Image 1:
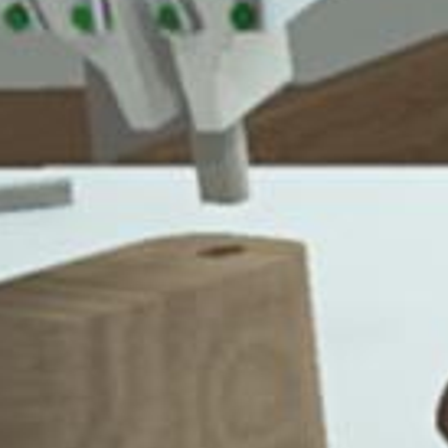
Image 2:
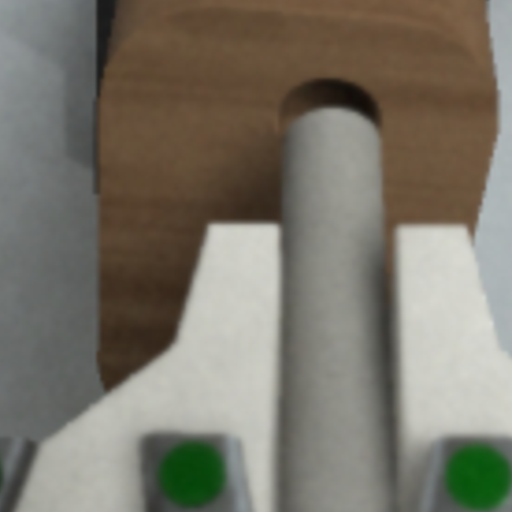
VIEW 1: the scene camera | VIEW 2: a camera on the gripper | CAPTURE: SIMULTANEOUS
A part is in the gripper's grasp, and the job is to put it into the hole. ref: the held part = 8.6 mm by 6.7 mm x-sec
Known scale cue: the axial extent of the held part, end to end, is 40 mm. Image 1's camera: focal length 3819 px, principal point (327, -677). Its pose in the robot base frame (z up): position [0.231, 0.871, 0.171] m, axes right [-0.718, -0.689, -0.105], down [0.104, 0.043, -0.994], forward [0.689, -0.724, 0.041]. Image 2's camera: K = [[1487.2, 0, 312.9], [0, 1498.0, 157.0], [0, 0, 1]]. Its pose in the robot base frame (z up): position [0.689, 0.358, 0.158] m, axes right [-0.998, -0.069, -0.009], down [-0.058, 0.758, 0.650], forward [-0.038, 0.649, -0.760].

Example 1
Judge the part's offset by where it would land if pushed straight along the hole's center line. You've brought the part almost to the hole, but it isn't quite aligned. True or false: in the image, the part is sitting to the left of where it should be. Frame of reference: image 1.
False
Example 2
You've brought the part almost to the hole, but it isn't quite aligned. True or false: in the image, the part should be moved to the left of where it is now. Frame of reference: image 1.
True
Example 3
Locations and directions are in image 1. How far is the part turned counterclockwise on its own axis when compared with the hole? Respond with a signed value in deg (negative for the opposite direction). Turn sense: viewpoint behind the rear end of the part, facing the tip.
5.9
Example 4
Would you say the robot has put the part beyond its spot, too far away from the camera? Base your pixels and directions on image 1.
Yes
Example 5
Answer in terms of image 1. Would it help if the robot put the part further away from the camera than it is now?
No
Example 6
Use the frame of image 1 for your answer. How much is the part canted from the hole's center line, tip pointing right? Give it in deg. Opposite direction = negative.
2.2
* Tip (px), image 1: (225, 200)
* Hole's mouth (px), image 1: (214, 252)
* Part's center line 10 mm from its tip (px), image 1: (217, 139)
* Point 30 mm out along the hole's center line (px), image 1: (195, 65)
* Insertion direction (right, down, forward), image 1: [0.11, 0.99, -0.04]
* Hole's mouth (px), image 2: (327, 121)
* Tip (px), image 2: (331, 144)
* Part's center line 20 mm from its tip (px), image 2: (334, 322)
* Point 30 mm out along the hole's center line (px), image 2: (327, 364)
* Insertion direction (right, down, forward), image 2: [0.01, -0.65, 0.76]
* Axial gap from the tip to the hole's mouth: 7.5 mm
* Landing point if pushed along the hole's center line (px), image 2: (331, 91)
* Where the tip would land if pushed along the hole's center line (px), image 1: (230, 247)
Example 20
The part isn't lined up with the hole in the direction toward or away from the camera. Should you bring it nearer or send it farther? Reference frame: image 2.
Farther
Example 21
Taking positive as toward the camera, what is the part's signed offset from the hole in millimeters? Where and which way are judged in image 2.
+3.5 mm
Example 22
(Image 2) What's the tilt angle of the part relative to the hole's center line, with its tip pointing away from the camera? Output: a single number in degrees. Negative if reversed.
-4.1
